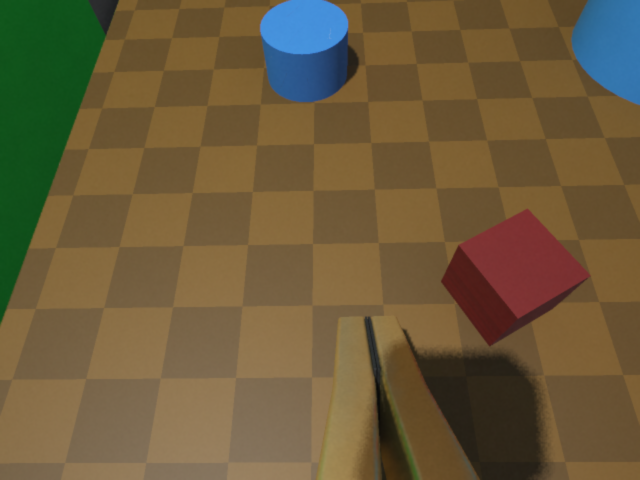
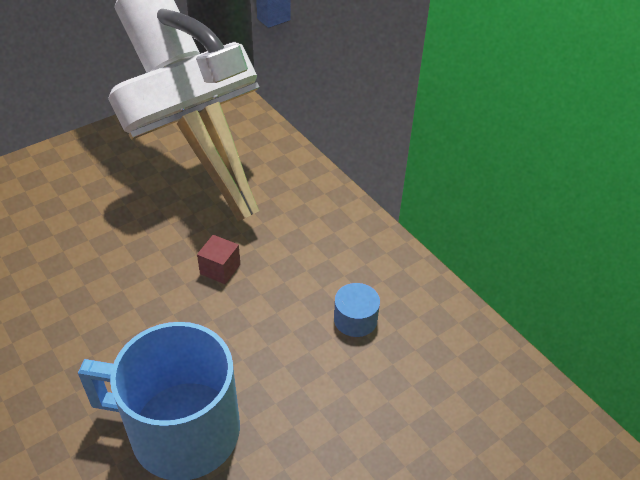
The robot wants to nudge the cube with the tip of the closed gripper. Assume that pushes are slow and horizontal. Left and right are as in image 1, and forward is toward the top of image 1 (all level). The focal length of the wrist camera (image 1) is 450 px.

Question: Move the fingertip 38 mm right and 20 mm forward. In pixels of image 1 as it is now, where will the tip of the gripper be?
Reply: (489, 284)

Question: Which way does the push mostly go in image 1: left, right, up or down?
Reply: right

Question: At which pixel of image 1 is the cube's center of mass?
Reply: (508, 278)

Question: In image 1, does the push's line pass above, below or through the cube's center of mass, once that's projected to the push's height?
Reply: Through it

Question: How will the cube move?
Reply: It slides along with almost no turn.

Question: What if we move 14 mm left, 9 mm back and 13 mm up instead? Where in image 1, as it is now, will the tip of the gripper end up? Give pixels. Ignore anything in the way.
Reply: (317, 374)

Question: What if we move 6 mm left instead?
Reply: (347, 351)

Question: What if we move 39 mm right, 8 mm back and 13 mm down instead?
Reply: (496, 388)
